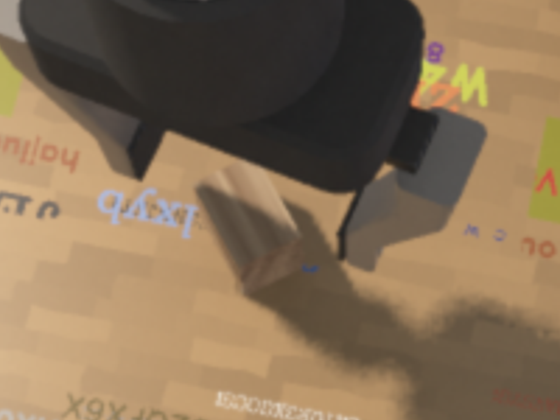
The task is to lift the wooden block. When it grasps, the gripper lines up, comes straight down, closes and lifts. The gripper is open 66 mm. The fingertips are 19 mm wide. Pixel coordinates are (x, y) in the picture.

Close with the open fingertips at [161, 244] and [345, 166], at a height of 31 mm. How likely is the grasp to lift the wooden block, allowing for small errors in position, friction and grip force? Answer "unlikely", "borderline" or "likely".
borderline
